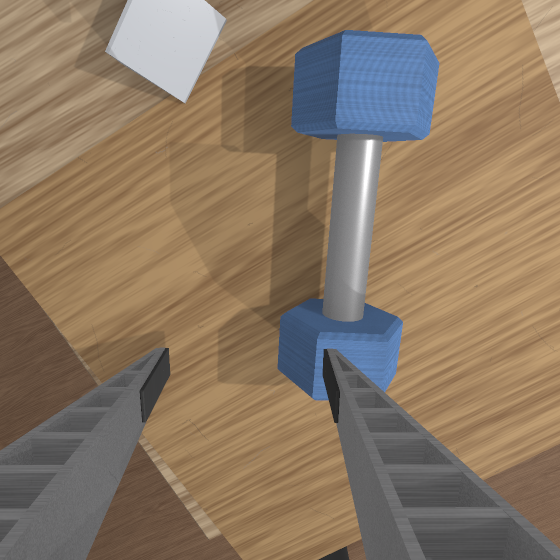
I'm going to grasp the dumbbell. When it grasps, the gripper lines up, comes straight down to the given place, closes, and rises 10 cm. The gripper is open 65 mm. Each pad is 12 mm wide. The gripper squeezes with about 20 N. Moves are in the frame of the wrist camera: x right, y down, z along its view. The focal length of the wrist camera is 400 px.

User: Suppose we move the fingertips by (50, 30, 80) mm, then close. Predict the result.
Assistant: A finger hits the dumbbell on the way in.

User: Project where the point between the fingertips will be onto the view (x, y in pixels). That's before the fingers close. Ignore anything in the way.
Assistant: (337, 383)

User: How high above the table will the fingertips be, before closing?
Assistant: 31 mm
